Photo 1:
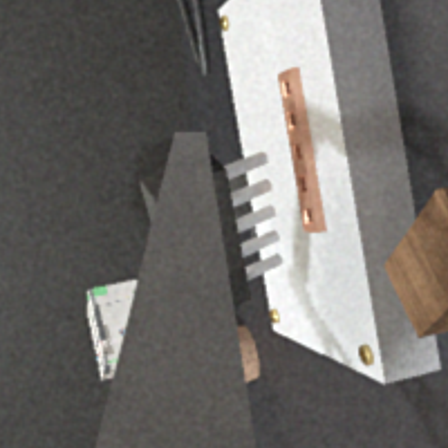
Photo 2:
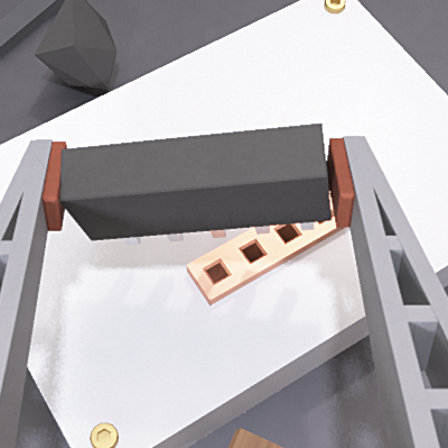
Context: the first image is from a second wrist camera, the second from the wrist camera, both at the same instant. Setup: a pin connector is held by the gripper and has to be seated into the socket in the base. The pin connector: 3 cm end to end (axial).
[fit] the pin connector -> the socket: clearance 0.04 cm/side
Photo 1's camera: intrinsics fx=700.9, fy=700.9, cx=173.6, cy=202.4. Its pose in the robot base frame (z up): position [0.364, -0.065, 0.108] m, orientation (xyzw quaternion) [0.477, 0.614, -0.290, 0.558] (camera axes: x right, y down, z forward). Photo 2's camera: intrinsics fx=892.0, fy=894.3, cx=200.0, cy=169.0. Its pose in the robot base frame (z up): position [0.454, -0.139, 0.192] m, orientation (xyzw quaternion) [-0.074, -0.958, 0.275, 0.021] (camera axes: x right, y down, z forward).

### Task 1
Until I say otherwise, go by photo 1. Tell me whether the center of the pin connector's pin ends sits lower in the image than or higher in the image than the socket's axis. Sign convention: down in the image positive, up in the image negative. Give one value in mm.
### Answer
13

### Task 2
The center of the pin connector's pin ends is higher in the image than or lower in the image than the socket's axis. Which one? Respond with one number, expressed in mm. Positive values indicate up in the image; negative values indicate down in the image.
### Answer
-13

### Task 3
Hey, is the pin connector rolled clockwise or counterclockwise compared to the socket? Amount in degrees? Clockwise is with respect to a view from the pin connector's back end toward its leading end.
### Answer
31° clockwise

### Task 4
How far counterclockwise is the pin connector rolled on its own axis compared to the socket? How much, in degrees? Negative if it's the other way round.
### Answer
-31

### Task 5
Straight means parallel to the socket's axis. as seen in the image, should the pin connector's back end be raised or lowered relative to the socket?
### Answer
it should be raised.

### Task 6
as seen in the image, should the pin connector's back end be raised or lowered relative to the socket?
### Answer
it should be raised.

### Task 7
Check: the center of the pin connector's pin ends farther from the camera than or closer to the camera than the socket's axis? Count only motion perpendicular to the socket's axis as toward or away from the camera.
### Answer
Farther

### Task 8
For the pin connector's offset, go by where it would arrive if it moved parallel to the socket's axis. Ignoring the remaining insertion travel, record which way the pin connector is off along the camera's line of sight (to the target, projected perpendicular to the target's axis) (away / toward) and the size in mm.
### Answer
Away, 4 mm

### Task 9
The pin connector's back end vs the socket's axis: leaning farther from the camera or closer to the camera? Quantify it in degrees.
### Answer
0°

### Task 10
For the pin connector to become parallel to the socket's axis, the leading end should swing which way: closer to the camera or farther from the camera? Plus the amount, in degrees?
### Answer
0°

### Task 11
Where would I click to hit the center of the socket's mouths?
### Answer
(296, 152)

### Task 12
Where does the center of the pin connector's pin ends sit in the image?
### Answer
(273, 210)

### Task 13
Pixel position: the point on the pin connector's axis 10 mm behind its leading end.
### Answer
(238, 225)

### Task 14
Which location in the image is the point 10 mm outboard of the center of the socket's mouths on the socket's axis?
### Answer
(259, 158)

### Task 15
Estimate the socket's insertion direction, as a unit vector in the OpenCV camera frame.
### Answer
[0.96, -0.18, 0.21]

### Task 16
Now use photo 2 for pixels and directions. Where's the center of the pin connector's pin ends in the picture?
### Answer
(219, 231)

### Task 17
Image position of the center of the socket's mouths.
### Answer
(287, 231)

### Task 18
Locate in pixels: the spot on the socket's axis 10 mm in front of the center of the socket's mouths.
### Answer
(292, 205)

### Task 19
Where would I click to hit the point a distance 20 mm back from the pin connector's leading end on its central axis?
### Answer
(200, 187)

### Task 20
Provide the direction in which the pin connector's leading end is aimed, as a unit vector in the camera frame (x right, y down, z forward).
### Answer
[0.17, 0.41, 0.89]

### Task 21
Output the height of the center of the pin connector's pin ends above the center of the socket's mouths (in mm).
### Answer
7

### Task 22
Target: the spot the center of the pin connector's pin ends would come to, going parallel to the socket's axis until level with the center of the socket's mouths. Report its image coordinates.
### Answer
(218, 249)

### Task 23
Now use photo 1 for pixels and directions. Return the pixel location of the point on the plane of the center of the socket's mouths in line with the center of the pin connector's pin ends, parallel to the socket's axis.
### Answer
(300, 205)
